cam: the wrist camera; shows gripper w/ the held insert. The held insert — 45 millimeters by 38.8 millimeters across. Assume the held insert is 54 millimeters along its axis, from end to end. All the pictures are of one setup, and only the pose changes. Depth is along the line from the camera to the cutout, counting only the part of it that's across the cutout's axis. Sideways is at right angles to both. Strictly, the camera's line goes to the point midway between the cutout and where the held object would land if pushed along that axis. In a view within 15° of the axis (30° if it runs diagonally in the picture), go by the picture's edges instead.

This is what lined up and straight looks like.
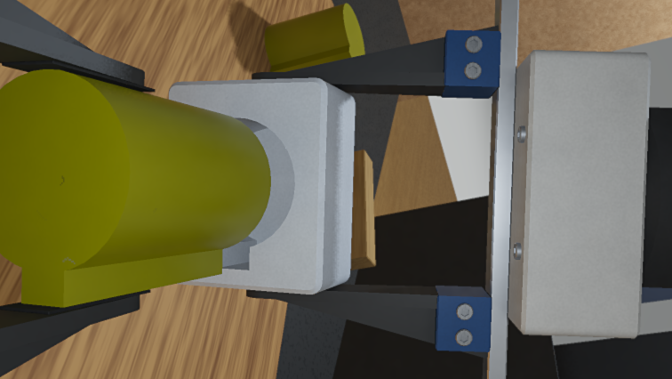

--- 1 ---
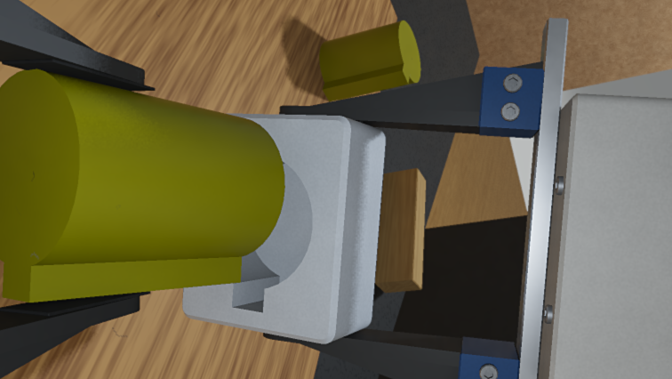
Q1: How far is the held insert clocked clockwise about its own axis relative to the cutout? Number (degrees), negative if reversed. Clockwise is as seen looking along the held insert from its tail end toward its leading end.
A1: -3

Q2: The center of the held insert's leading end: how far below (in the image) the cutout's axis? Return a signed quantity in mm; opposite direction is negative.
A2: -9

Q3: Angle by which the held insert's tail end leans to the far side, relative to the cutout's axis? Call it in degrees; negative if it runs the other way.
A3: +8

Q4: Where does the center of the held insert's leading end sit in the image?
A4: [231, 187]

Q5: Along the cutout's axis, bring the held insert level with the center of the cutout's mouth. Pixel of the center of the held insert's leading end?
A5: [255, 189]

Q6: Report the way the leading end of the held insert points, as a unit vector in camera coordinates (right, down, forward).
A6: [0.51, 0.03, 0.86]

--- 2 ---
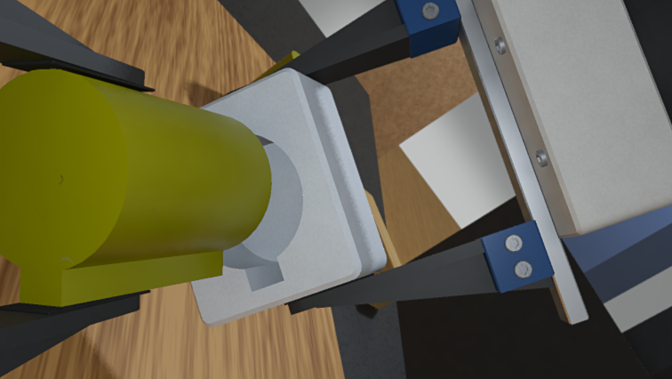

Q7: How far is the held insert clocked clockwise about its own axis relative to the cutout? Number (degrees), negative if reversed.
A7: +22

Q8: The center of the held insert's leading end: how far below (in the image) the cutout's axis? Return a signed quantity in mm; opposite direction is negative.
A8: -5

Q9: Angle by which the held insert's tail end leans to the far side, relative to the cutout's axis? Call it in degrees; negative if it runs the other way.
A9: 0

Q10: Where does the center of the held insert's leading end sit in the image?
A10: [209, 183]

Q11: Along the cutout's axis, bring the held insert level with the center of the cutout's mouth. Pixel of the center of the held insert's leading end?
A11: [226, 184]

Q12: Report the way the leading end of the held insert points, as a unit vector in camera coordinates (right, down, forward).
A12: [0.28, 0.00, 0.96]

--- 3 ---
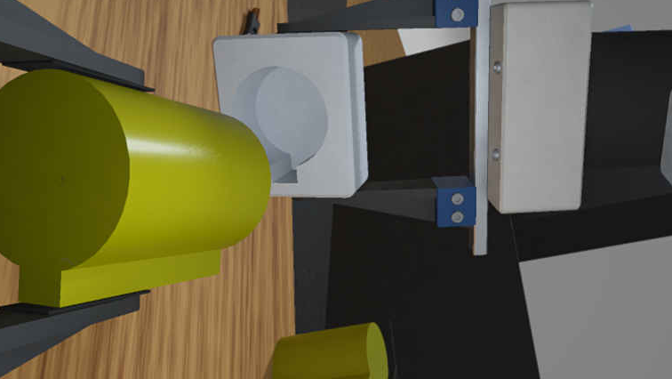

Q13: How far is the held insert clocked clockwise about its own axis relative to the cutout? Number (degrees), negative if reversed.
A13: +2

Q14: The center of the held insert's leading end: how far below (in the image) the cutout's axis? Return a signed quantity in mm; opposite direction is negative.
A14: +9

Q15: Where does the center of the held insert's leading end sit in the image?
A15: [208, 181]

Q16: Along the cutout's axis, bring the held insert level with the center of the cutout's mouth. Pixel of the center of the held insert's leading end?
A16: [292, 139]

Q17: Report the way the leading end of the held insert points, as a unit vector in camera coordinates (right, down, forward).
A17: [0.27, -0.01, 0.96]

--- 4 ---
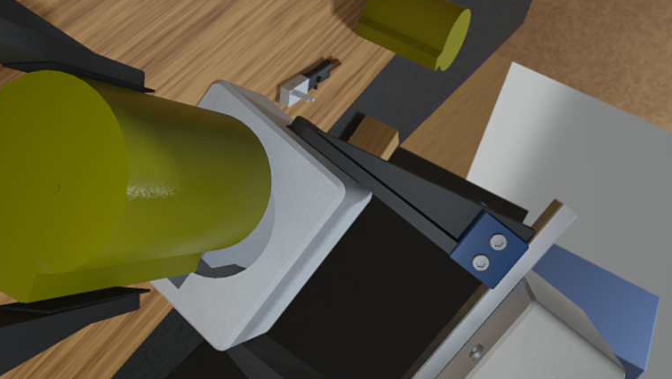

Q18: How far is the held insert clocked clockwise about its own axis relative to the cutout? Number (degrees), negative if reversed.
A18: -18

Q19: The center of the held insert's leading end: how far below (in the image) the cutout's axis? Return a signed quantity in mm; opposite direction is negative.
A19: -8

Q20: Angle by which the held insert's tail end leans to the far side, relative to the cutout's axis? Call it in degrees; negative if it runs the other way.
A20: 0

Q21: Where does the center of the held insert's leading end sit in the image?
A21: [209, 181]

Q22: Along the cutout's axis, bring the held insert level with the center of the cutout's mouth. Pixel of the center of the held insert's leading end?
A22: [224, 182]

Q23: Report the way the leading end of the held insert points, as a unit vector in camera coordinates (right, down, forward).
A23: [0.27, -0.02, 0.96]

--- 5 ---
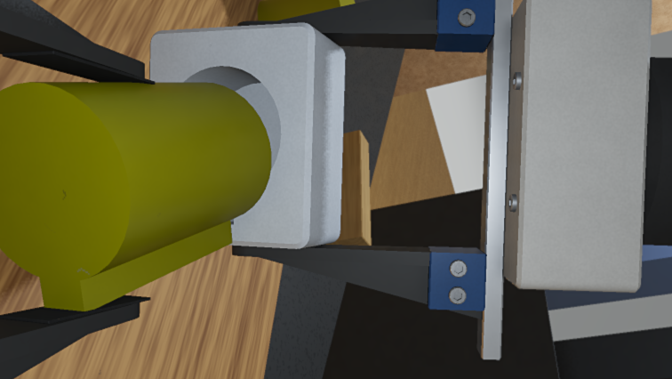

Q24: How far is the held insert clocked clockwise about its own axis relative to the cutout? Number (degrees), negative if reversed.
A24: 0

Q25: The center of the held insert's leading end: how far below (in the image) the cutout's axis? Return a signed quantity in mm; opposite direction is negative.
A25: +6

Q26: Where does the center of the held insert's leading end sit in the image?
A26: [209, 153]

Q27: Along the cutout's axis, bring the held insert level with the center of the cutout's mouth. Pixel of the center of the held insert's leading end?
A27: [223, 155]

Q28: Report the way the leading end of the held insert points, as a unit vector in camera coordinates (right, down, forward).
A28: [0.28, -0.21, 0.94]

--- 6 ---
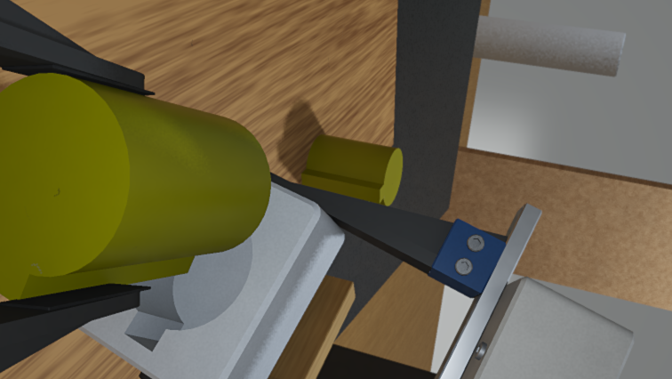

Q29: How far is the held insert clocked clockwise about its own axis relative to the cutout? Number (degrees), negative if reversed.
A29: +3

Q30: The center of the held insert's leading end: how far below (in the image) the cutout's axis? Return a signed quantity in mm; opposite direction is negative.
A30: -21

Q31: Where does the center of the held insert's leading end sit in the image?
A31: [208, 184]

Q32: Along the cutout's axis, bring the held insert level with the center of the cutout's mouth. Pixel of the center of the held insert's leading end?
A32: [225, 196]

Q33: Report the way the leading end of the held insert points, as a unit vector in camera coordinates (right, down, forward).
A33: [0.27, -0.01, 0.96]

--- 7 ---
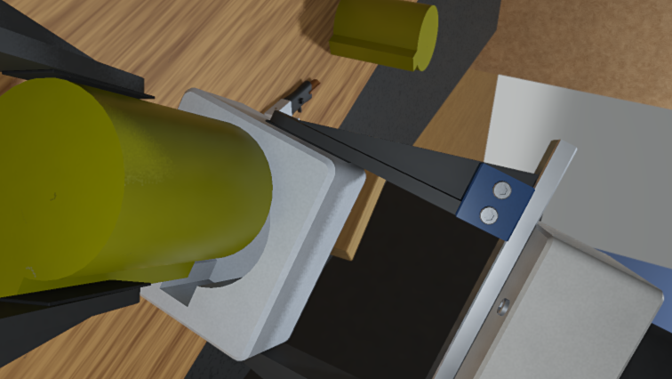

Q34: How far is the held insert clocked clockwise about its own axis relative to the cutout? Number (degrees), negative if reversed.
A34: +1

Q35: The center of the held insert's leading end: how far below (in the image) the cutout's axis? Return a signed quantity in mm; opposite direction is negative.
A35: -8

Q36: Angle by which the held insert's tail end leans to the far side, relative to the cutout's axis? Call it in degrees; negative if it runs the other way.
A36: 0

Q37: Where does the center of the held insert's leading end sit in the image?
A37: [210, 189]

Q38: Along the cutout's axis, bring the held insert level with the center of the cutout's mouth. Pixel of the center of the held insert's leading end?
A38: [218, 189]

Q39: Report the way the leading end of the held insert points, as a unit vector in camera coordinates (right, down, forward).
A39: [0.29, 0.00, 0.96]
